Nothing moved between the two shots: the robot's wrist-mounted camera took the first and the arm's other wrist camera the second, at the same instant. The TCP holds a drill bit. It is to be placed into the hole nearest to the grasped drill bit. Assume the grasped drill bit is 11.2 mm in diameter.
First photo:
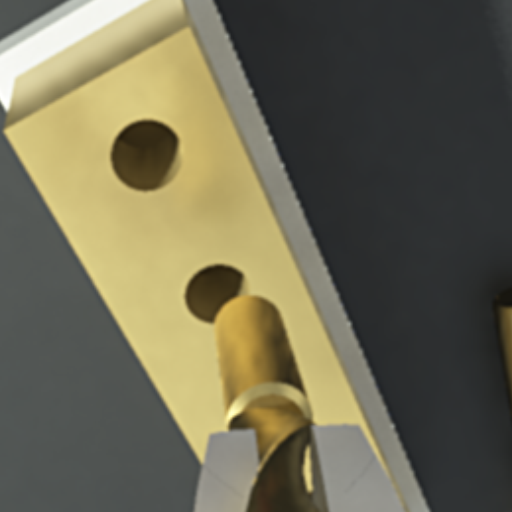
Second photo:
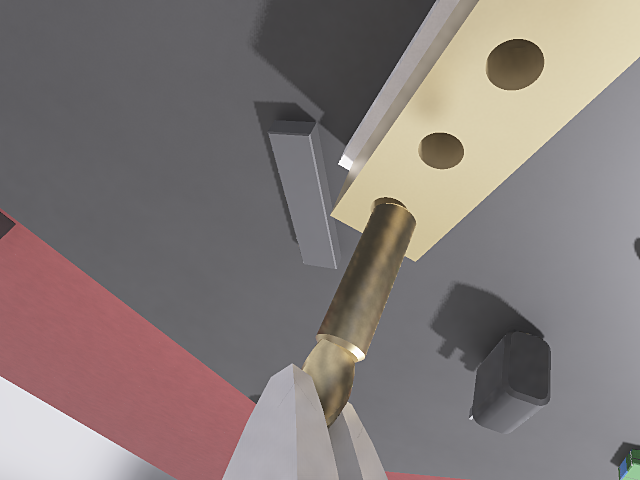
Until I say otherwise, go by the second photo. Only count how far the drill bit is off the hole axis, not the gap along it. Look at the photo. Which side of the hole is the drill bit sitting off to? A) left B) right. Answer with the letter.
A

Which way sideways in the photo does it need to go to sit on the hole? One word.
right

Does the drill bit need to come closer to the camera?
Yes.

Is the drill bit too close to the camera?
No.

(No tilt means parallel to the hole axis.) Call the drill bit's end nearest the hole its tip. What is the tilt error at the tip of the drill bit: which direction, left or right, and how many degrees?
Right, 5°

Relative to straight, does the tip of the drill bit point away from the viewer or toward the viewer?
toward
